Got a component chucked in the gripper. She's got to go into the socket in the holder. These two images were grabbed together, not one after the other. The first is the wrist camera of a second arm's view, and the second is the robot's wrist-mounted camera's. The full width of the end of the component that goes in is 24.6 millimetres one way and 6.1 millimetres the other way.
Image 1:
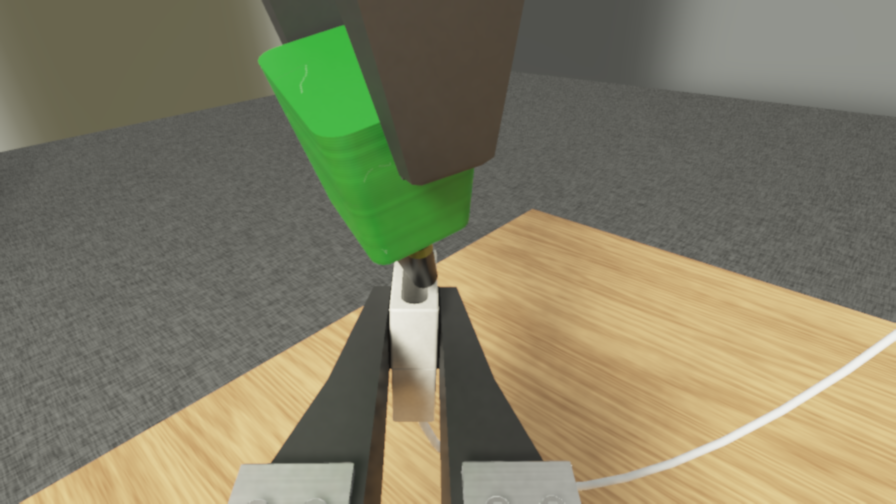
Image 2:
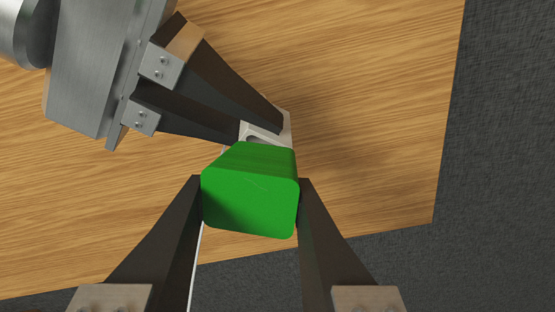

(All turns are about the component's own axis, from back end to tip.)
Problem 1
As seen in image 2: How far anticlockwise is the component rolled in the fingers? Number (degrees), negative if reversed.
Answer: -1
